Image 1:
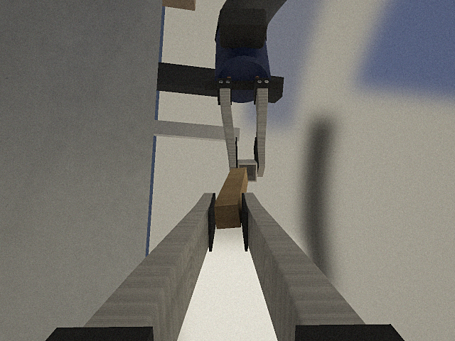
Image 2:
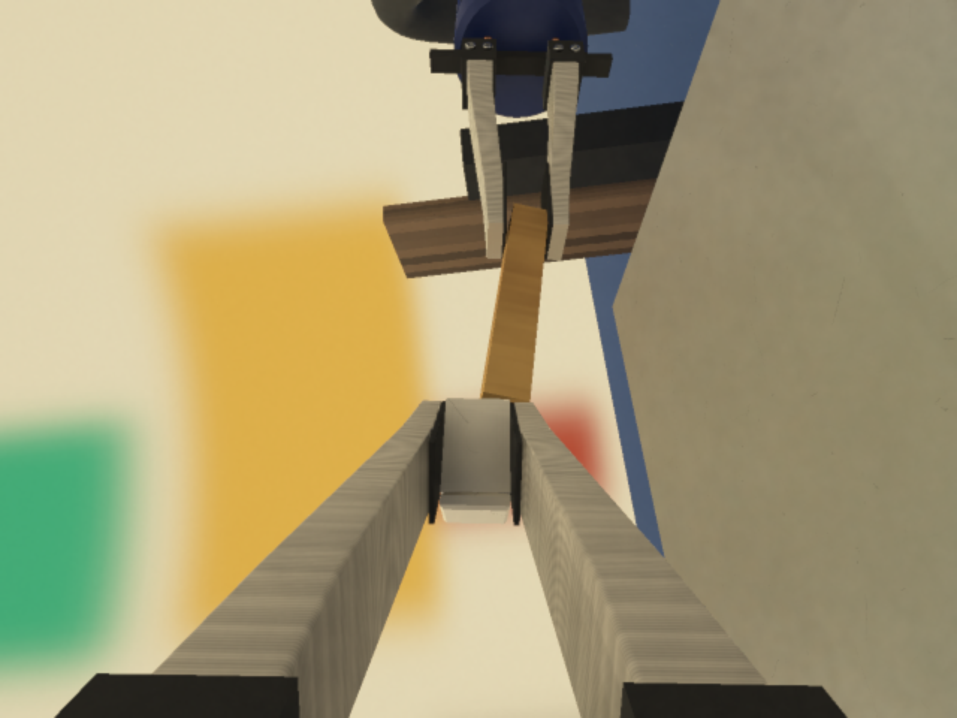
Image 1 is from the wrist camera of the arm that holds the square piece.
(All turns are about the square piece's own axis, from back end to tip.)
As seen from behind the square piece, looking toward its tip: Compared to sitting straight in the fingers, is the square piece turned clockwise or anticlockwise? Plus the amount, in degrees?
Anticlockwise, 8°
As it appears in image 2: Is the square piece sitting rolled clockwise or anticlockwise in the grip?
Clockwise
